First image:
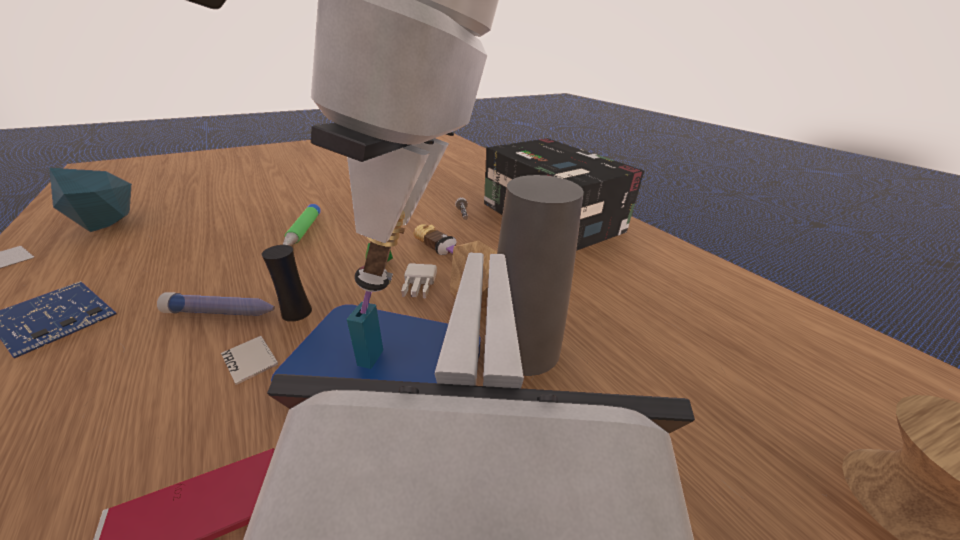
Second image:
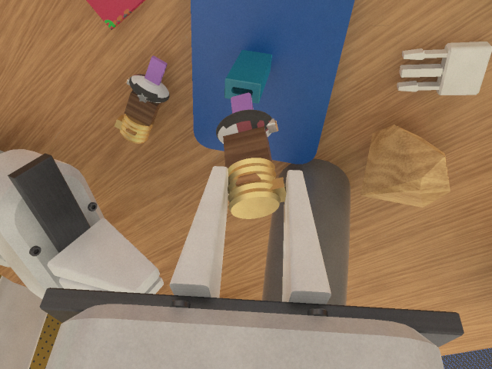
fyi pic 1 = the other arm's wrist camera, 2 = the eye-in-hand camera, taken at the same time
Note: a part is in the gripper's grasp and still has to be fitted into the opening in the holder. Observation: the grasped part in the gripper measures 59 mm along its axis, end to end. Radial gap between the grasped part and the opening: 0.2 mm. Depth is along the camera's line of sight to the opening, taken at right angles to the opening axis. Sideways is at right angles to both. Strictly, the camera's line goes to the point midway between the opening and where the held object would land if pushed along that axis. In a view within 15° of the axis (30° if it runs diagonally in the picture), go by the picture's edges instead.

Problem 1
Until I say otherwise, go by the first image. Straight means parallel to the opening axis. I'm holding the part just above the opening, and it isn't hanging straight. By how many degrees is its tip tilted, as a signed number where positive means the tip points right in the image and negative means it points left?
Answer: -21°
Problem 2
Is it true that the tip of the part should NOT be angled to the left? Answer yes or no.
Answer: yes
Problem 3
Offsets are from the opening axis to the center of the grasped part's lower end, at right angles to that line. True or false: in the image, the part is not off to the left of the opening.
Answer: True
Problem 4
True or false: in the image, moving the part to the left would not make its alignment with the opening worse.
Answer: True
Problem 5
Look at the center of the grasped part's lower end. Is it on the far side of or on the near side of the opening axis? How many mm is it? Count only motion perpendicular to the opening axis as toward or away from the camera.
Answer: 1 mm to the near side
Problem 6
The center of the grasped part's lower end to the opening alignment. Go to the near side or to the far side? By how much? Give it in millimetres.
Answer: 1 mm to the far side
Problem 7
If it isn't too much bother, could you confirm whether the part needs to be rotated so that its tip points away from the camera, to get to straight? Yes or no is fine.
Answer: Yes
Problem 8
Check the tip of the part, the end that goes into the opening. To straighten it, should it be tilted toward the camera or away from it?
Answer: Away from it
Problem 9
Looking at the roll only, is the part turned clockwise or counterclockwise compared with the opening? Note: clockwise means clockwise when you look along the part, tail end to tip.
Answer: counterclockwise
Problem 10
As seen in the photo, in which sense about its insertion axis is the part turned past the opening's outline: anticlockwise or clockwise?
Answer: anticlockwise
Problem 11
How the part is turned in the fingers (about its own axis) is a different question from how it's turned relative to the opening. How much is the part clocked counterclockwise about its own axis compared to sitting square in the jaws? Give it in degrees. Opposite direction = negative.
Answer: 14
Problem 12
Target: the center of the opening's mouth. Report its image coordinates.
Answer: (361, 311)
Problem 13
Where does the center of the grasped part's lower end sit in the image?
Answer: (364, 309)
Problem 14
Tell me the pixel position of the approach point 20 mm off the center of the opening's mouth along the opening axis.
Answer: (356, 282)
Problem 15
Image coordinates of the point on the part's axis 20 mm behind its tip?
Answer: (372, 277)
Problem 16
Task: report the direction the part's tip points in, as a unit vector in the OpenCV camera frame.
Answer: [-0.33, 0.89, 0.32]
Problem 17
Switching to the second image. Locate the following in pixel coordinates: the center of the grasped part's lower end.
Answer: (240, 96)
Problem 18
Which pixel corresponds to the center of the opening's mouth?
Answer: (242, 91)
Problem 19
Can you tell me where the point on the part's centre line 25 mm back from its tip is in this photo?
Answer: (246, 138)
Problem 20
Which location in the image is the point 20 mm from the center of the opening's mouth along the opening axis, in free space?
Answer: (232, 112)
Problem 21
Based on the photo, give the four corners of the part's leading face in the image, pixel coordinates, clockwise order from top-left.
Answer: (230, 97), (249, 92), (251, 96), (232, 101)
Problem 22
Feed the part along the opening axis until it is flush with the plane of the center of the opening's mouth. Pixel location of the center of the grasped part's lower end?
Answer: (241, 95)
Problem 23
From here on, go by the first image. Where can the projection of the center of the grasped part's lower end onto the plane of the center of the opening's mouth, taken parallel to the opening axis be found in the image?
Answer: (364, 312)
